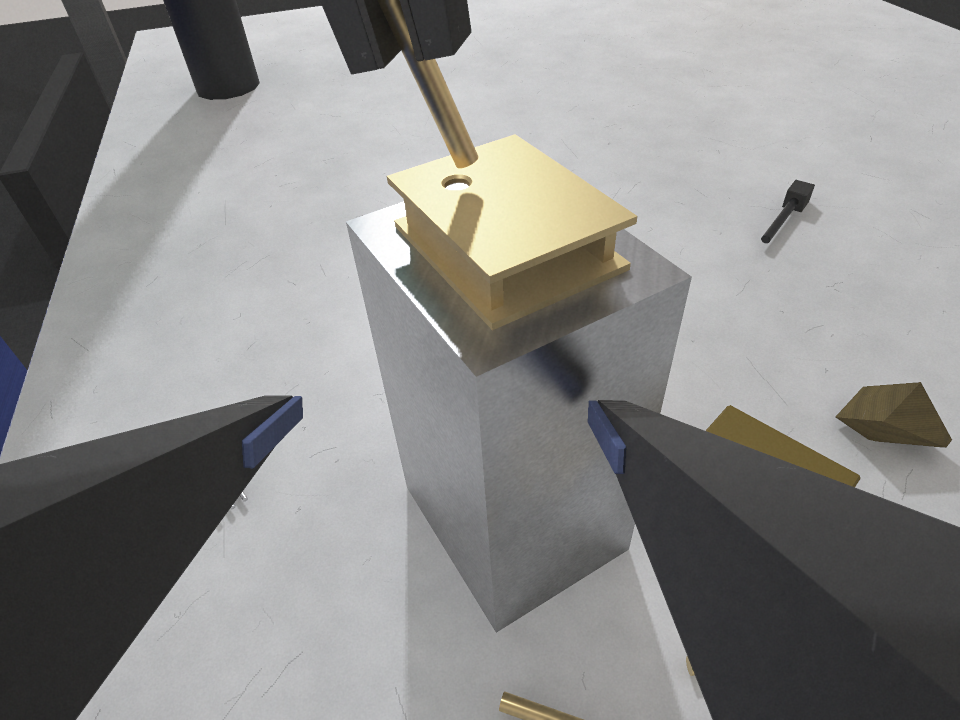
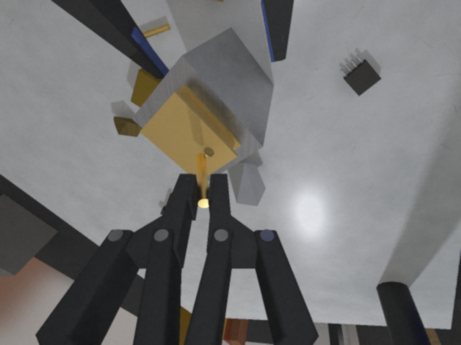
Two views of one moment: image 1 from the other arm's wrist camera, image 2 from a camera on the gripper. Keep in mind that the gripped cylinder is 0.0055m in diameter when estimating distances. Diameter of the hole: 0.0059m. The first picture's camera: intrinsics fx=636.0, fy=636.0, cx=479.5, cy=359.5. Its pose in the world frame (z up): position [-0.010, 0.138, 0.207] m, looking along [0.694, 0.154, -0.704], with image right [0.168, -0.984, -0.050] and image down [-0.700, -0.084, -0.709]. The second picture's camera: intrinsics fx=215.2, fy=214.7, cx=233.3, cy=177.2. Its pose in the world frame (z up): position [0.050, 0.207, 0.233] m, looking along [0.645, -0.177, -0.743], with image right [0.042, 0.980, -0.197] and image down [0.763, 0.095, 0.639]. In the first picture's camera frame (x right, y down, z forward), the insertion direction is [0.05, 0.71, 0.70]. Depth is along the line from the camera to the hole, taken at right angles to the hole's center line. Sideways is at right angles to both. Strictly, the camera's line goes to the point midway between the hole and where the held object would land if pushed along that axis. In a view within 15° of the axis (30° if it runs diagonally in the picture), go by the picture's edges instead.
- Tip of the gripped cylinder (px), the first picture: (467,161)
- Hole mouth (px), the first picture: (456,182)
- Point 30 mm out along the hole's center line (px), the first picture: (445,43)
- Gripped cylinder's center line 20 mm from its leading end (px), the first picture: (427,75)
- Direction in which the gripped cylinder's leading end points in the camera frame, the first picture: [0.39, 0.69, 0.61]
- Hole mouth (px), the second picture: (208,152)
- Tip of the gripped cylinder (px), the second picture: (200,156)
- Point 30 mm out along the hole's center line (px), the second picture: (190,186)
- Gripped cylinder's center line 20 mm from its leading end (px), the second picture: (202,179)
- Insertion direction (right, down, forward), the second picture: [0.20, -0.64, 0.74]
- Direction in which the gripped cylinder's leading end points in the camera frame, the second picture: [-0.16, -0.63, 0.76]
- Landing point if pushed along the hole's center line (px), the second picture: (203,151)
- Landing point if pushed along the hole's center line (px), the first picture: (468,182)

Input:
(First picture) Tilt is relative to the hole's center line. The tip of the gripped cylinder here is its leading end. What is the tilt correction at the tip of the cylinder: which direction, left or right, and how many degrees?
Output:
Left, 20°

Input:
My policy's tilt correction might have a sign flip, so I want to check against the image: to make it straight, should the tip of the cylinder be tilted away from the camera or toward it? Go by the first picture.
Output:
The tip should be tilted away from the camera.

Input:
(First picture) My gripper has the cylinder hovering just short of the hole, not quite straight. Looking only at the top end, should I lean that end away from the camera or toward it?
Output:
Toward the camera.

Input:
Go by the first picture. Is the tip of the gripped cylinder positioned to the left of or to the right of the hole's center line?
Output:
Right

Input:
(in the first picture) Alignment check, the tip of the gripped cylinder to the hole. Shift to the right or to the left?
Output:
Left
